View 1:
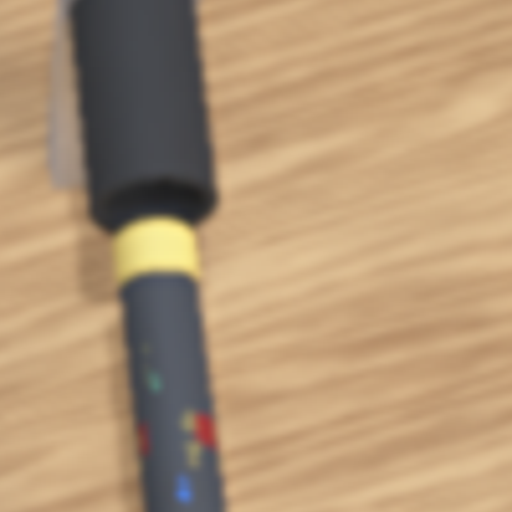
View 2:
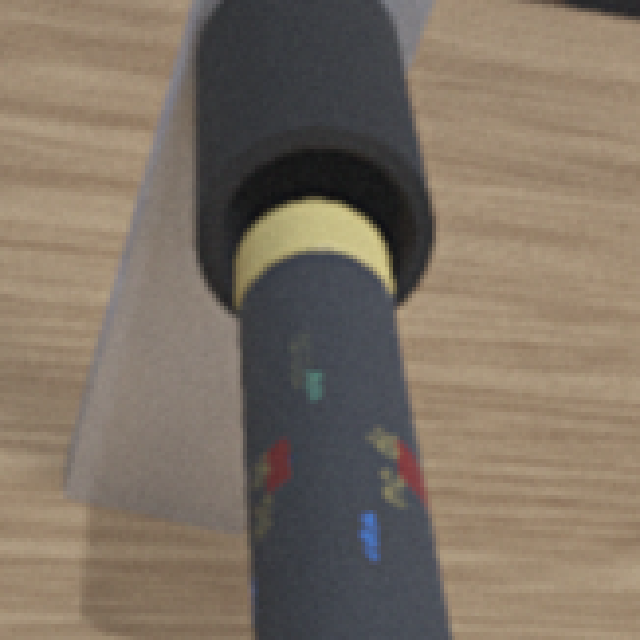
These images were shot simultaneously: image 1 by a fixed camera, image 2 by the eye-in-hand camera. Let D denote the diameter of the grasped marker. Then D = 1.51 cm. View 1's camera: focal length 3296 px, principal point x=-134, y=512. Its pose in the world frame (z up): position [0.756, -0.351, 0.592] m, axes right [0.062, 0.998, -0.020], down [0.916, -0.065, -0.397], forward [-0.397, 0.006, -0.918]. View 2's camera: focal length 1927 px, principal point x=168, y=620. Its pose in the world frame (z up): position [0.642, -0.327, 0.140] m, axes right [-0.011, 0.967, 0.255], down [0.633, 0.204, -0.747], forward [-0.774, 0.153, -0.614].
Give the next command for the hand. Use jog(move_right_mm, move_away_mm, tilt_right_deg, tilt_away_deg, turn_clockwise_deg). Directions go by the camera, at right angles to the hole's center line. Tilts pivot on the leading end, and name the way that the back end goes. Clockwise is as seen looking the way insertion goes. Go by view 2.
jog(0.7, 0.4, -1, 0, 0)
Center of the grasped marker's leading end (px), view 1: x=152, y=237
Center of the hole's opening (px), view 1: x=153, y=207
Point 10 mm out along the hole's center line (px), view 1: x=159, y=255
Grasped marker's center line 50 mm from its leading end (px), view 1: x=182, y=484
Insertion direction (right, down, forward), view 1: [-0.06, -0.92, 0.40]
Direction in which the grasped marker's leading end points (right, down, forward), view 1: [-0.07, -0.91, 0.40]
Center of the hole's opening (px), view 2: x=314, y=239
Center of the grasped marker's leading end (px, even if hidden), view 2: x=310, y=266
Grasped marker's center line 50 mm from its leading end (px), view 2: x=344, y=574
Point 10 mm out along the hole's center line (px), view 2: x=319, y=287
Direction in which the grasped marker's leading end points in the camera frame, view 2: [0.00, -0.63, 0.78]
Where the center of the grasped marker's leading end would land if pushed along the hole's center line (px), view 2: x=307, y=236
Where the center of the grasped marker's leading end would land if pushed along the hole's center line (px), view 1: x=149, y=208
